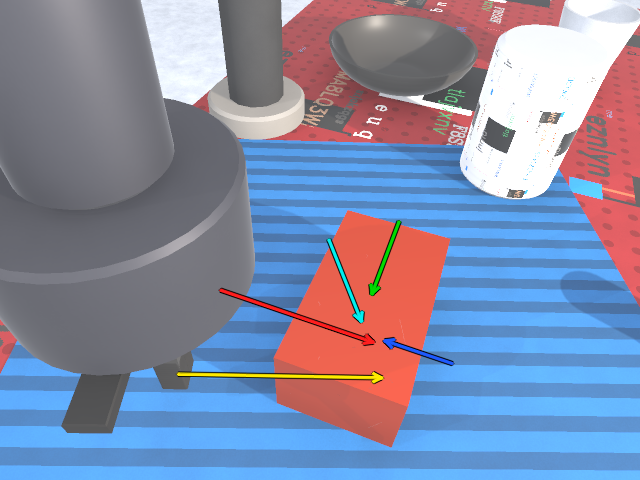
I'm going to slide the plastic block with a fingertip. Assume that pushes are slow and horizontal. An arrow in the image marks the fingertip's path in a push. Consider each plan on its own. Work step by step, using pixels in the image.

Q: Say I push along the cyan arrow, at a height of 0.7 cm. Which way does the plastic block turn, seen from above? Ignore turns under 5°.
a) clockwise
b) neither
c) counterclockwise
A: Center of mass: [367, 317]
Path: [328, 239] to [361, 321]
Looking along the push, its line passes 0.1 cm left of the center of mass.
The fingertip meets that side 54° from head-on, so it slides along it, and the force ends up left of the center of mass.
That turns it clockwise.
Answer: a

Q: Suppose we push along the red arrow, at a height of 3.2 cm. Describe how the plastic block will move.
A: Center of mass: [367, 317]
Path: [220, 290] to [372, 342]
Looking along the push, its line passes 1.9 cm right of the center of mass.
Pushing on the right turns it counterclockwise.
Answer: It slides, and turns counterclockwise by about 35° (seen from above).
